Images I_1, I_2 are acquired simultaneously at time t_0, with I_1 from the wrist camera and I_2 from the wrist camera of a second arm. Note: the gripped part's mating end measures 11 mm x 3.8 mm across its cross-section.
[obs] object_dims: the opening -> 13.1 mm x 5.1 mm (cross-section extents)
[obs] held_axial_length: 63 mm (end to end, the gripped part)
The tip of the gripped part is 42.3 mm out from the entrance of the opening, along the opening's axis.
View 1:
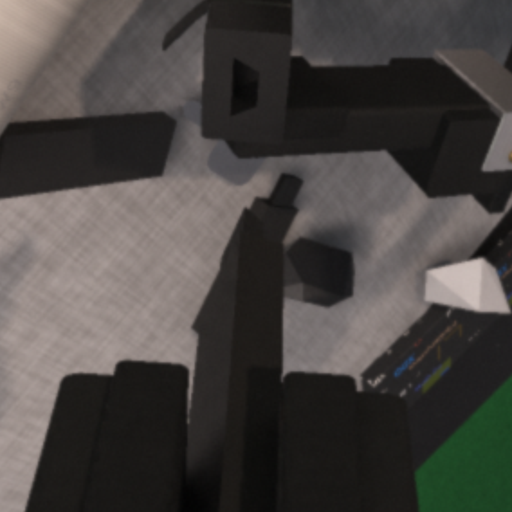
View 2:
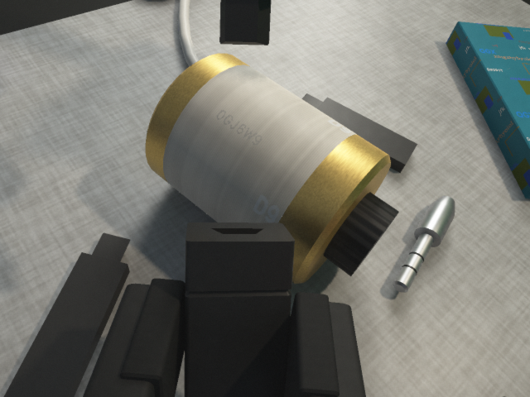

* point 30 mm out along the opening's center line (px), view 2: [243, 102]
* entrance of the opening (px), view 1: [244, 88]
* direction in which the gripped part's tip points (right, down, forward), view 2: [-0.05, 0.98, 0.20]
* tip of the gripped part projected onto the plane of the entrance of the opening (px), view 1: [255, 93]
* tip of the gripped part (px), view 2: [242, 43]
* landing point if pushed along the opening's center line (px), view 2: [236, 233]
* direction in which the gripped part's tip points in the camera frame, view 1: [0.01, -0.59, 0.81]
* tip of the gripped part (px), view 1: [244, 234]
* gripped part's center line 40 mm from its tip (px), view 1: [229, 450]
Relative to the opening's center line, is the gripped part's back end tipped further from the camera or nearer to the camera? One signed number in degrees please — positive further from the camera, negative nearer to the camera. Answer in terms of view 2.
0
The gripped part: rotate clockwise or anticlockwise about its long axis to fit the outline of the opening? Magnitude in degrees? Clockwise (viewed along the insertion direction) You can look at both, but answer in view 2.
anticlockwise, 17°
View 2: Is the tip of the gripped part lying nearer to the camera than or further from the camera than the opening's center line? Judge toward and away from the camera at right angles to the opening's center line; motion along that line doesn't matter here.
nearer
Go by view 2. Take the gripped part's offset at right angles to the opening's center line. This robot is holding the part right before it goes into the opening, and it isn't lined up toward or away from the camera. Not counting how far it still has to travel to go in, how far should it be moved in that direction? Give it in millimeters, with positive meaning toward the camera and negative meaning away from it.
-2.1 mm
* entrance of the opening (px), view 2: [238, 231]
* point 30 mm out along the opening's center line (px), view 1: [235, 182]
